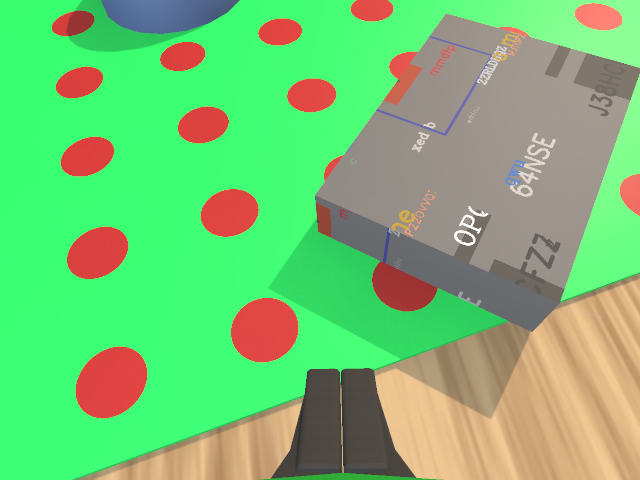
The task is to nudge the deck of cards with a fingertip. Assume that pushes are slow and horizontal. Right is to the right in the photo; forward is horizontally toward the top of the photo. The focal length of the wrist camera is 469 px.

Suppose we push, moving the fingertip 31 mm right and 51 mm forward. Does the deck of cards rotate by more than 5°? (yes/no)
no

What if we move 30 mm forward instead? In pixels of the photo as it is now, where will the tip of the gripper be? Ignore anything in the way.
(338, 277)
